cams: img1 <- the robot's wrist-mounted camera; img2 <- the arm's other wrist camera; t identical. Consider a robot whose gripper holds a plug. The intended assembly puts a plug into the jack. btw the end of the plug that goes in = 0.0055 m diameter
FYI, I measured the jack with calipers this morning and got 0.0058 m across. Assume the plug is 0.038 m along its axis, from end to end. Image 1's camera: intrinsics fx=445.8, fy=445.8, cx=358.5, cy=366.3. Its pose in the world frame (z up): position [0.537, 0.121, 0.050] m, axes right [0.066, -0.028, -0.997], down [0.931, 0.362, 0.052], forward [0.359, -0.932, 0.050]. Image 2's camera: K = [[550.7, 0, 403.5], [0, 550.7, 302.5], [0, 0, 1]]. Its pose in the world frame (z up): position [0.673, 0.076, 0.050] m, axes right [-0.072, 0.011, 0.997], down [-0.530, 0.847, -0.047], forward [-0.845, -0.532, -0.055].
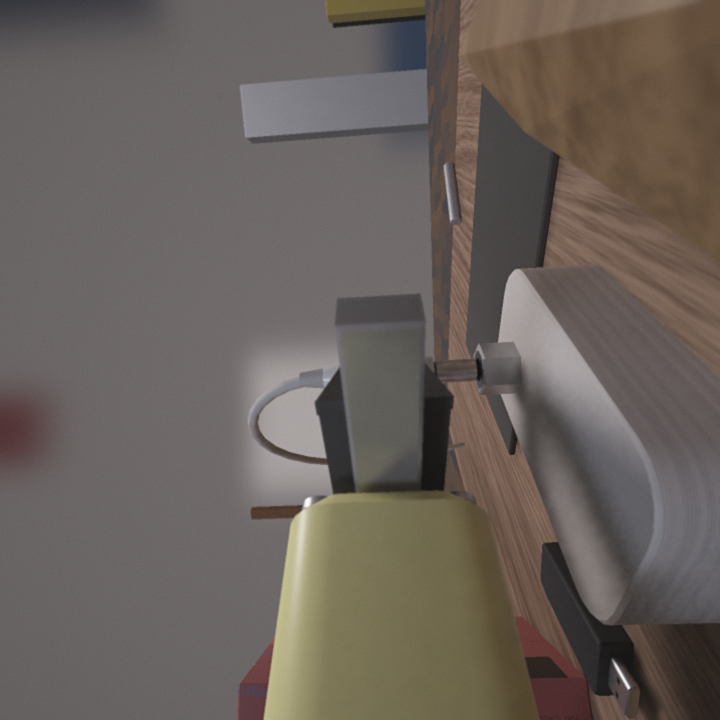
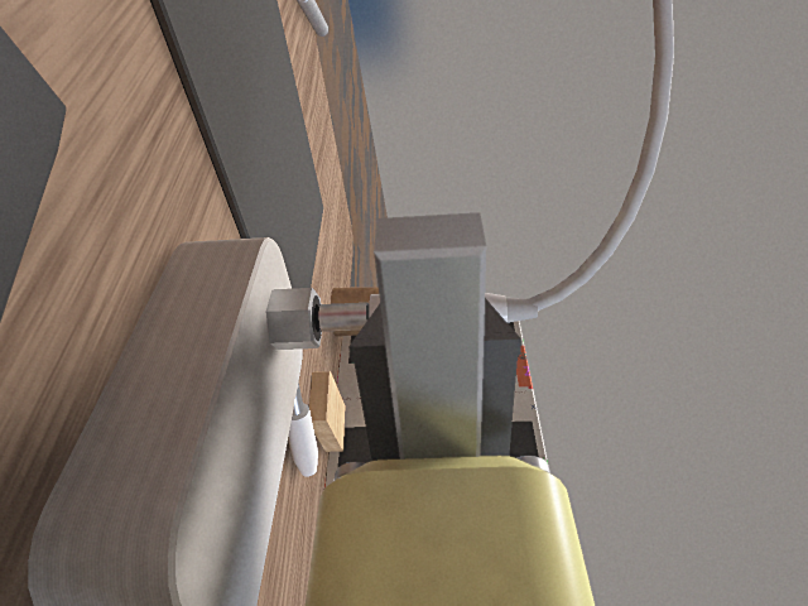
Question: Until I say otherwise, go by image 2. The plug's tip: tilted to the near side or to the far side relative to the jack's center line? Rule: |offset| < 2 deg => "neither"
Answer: neither
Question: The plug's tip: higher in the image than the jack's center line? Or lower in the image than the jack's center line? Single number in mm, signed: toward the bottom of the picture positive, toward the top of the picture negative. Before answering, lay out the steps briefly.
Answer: Tip at (317, 318), jack at (317, 318)
Gap along the axis ≈ 0.2 mm
Pushed straight in, it lands at (317, 318)
Its miss has a component of 0.0 px toward the top of the picture
Scale that way ≈ 4.96 px/mm
Offset = 0.0 / 4.96 = 0.0 mm
So: 0.0
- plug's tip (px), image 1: (477, 369)
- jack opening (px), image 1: (478, 369)
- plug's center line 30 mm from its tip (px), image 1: (354, 376)
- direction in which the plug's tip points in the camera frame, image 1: [1.00, -0.06, -0.05]
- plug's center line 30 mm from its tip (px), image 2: (467, 311)
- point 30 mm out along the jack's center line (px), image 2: (466, 311)
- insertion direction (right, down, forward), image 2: [-1.00, 0.05, 0.05]
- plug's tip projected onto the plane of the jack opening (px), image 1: (478, 369)
